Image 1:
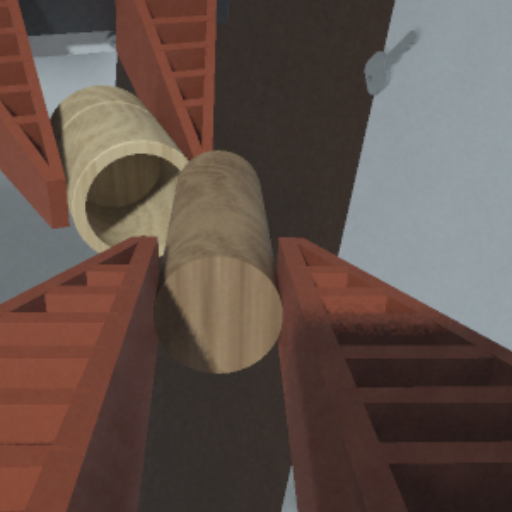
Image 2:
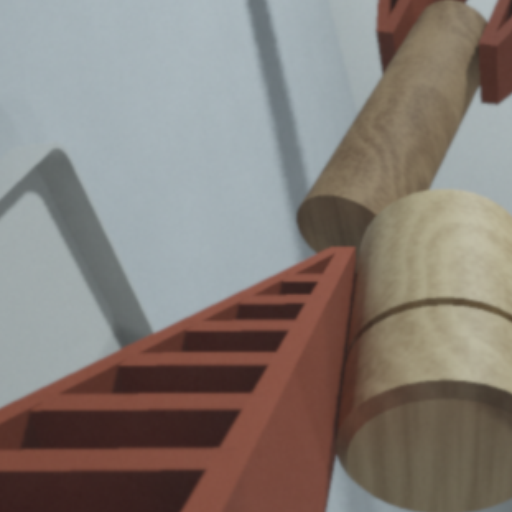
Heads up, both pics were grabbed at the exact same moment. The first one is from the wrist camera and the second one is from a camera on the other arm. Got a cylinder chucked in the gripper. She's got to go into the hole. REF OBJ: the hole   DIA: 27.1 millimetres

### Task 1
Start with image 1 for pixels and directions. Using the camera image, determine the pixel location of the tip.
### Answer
[218, 193]
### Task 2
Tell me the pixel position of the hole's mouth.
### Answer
[139, 204]
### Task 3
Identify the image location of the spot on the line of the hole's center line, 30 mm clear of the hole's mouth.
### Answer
[170, 259]
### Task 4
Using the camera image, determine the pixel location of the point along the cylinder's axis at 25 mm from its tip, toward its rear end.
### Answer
[218, 224]
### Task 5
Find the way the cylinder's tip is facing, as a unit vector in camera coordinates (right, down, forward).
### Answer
[-0.06, -0.44, 0.90]
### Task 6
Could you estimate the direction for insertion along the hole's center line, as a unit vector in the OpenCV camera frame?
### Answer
[-0.37, -0.53, 0.77]
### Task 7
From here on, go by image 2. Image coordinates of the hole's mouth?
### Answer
[444, 258]
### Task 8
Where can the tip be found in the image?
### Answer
[346, 236]
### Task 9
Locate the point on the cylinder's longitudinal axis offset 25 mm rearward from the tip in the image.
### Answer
[389, 158]
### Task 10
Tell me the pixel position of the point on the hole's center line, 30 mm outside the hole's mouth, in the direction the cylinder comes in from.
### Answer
[443, 175]
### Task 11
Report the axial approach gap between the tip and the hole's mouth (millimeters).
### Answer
4.4
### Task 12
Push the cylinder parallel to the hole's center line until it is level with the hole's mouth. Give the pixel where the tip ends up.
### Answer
[344, 249]
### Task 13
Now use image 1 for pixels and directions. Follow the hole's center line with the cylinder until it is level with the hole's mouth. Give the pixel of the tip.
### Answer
[213, 186]
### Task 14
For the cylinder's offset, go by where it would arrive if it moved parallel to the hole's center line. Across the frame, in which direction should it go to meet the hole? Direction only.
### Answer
left
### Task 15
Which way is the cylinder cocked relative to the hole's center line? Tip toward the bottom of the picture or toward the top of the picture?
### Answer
down
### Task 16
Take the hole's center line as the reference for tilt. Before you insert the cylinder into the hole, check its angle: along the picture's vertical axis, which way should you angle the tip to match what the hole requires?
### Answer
Up
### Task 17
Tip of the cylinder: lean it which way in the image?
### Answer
Left
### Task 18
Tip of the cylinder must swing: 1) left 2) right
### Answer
1
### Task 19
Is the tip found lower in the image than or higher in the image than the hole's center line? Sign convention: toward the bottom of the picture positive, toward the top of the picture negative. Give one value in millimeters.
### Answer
-1.8
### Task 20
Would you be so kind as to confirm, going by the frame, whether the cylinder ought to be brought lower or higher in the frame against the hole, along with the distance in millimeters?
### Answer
Lower, 1.8 mm
